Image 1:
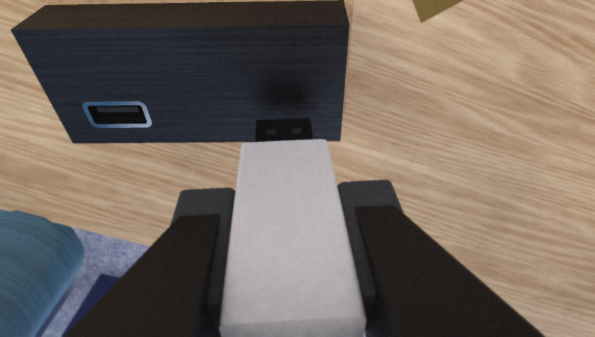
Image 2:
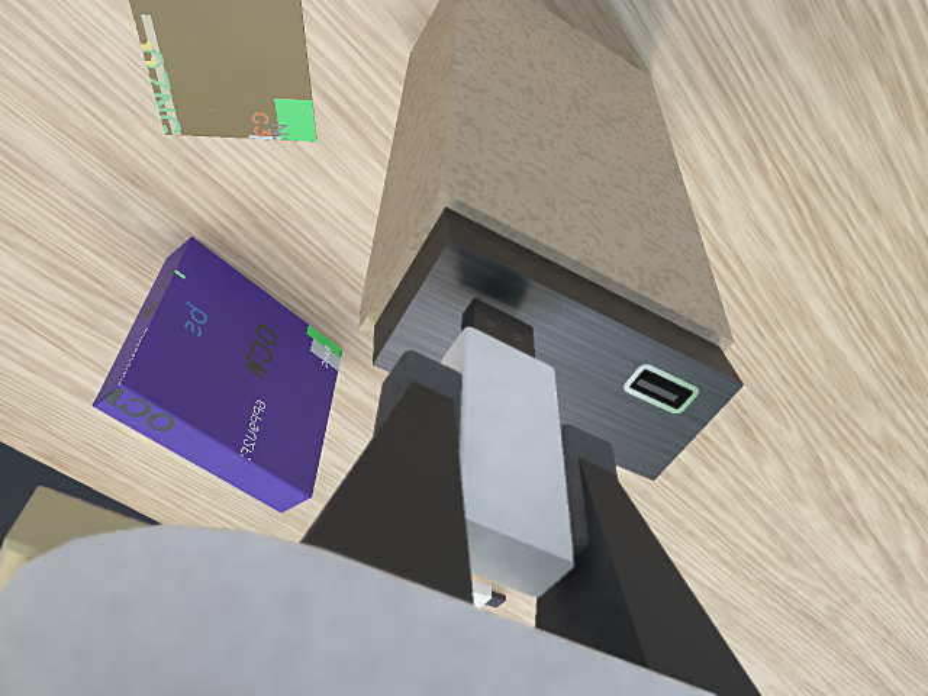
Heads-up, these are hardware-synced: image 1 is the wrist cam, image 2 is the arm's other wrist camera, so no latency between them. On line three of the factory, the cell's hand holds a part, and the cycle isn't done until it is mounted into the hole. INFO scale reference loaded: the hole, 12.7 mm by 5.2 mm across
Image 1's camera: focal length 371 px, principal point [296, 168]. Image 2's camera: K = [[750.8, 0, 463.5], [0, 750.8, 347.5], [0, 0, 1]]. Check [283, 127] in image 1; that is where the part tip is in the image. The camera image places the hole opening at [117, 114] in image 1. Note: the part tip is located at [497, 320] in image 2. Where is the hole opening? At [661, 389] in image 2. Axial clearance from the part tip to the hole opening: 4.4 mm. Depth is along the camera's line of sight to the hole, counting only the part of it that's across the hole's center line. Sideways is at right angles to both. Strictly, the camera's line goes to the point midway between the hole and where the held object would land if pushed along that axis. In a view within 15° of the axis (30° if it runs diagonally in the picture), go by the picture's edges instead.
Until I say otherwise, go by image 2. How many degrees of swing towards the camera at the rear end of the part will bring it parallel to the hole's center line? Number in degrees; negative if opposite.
1
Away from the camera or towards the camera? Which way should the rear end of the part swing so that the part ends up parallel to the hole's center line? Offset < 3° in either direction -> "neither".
neither
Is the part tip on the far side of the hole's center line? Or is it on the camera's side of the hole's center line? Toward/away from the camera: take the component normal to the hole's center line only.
Camera's side
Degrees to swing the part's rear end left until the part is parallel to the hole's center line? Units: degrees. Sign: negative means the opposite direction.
-7
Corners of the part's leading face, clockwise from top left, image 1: [256, 119], [310, 117], [310, 134], [257, 136]
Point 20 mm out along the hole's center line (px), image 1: [80, 173]
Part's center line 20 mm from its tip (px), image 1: [286, 182]
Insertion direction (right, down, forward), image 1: [0.01, -0.68, 0.73]
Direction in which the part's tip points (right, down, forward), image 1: [-0.05, -0.60, 0.80]
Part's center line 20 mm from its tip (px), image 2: [498, 396]
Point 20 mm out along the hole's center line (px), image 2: [695, 459]
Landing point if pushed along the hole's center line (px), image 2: [494, 307]
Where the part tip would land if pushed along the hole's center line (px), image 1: [284, 115]
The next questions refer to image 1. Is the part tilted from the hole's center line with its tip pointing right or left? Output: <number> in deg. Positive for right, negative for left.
-1
